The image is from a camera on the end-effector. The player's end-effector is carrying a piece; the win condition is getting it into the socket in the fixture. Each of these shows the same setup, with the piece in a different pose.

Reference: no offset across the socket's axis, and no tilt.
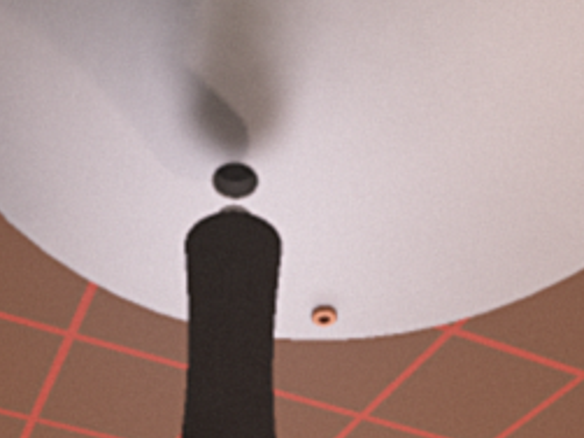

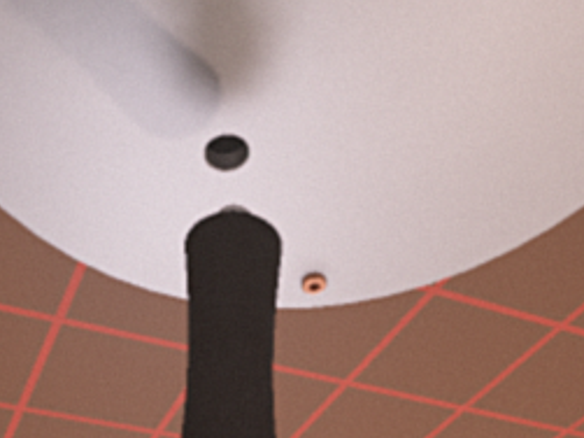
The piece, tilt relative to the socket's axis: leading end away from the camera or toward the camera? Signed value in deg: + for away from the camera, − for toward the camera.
1
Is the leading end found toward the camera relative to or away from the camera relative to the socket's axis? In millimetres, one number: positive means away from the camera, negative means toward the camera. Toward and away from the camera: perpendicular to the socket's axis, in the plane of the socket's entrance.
0.2
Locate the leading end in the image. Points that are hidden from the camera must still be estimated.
(234, 219)
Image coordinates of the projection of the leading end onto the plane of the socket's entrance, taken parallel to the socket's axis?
(228, 154)

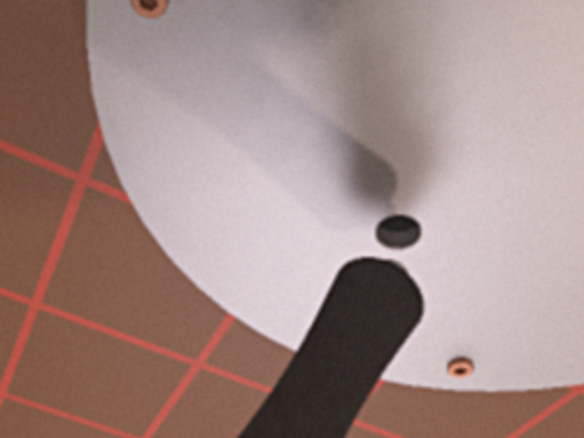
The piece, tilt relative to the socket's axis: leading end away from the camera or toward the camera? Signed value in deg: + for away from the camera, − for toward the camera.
8
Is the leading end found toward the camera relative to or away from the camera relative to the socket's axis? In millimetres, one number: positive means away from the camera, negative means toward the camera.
1.0
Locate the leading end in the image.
(392, 274)
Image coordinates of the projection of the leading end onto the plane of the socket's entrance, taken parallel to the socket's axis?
(393, 237)

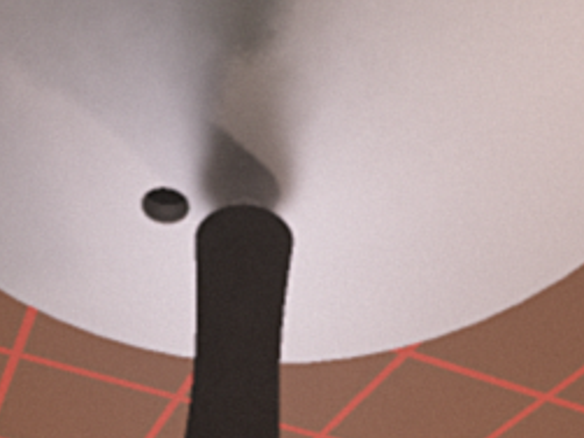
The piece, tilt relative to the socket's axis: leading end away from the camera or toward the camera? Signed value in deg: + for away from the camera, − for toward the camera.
-1
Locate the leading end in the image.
(245, 211)
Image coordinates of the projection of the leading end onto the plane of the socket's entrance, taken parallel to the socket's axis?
(245, 210)
